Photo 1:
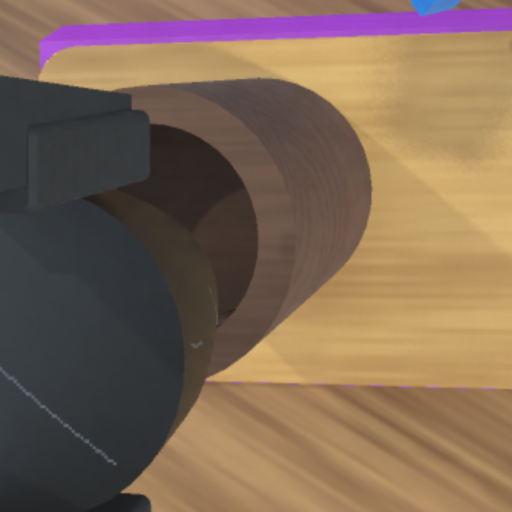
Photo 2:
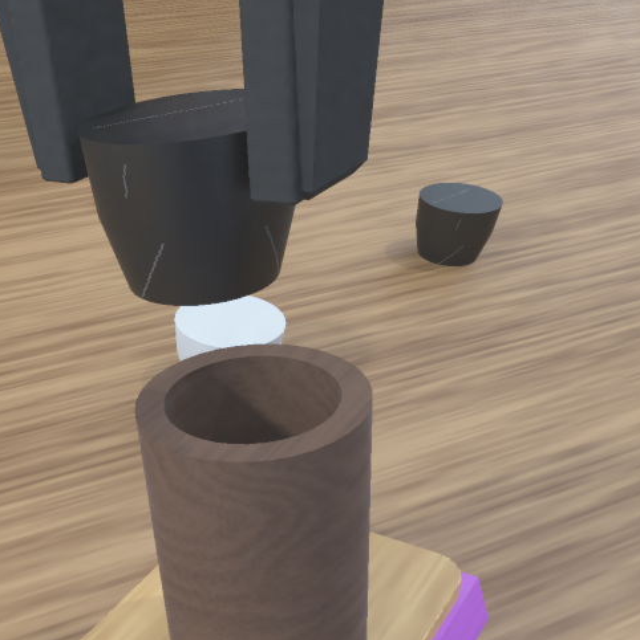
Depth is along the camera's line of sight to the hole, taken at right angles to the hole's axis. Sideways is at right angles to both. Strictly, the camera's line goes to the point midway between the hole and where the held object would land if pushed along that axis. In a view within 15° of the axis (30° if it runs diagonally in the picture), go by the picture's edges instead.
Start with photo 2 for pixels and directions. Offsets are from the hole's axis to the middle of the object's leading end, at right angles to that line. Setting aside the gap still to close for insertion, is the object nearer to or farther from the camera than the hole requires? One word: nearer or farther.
nearer
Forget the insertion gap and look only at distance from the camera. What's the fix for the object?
Move it away from the camera.
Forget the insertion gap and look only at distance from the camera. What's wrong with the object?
Too close to the camera.
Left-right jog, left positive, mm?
-6 mm
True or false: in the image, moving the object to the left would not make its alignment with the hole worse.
False
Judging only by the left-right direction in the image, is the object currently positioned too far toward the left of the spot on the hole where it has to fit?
Yes
